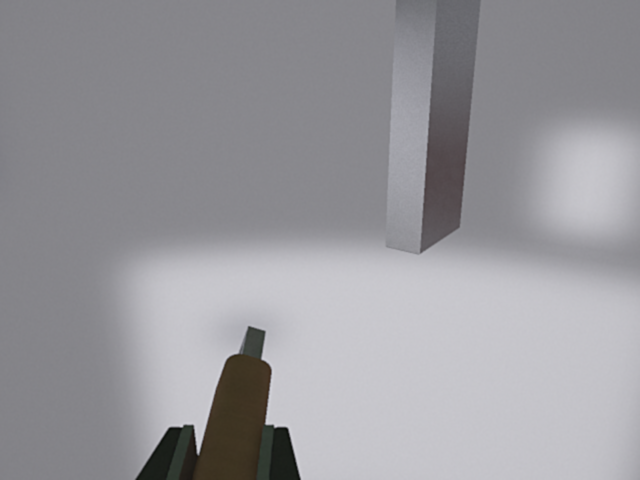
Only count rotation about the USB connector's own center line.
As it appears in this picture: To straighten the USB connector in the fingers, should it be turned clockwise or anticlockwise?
Anticlockwise
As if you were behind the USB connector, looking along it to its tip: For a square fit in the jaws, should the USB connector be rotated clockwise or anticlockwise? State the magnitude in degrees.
20° anticlockwise
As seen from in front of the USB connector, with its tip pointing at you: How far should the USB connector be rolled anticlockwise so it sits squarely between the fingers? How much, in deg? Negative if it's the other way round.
-20
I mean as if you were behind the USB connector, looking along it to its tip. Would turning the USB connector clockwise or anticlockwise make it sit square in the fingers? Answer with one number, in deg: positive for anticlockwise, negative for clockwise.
20
